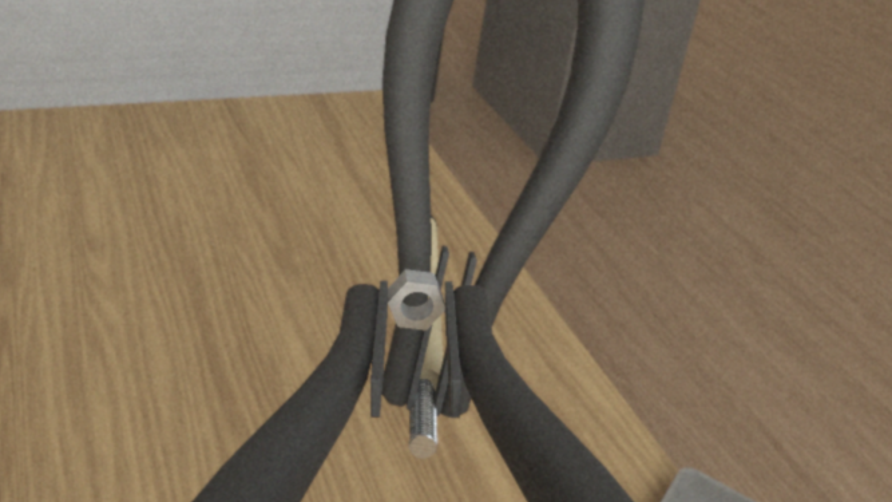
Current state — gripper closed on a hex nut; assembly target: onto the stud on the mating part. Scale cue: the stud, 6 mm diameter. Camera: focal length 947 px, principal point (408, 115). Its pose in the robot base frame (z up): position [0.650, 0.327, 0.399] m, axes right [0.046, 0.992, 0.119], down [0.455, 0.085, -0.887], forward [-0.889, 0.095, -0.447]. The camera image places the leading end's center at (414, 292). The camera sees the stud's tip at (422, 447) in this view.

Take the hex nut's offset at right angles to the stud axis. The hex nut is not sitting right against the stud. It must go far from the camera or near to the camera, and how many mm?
Far from the camera, by 38 mm.
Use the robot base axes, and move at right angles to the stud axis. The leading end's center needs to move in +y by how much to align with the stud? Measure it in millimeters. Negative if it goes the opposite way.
+6
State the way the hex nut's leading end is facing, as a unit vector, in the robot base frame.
[-0.99, -0.01, -0.14]
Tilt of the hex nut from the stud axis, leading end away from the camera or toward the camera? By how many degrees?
Toward, 5 deg
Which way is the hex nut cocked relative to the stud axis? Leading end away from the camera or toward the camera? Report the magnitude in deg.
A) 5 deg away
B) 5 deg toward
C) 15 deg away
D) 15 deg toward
B
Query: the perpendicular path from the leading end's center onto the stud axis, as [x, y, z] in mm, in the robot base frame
[8.7, 5.7, -36.6]
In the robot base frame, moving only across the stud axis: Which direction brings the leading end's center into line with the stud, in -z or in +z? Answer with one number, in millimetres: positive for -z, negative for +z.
+37
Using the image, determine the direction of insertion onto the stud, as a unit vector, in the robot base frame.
[-0.97, 0.08, -0.22]
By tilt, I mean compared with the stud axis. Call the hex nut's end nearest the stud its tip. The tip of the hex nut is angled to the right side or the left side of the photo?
It is angled to the left side.
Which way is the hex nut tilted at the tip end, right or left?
Left
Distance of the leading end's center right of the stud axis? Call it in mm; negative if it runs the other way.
-2
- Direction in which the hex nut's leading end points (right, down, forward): [-0.07, -0.33, 0.94]
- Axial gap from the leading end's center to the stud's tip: 7 mm
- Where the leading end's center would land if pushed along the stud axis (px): (415, 278)
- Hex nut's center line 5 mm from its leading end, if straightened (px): (414, 303)
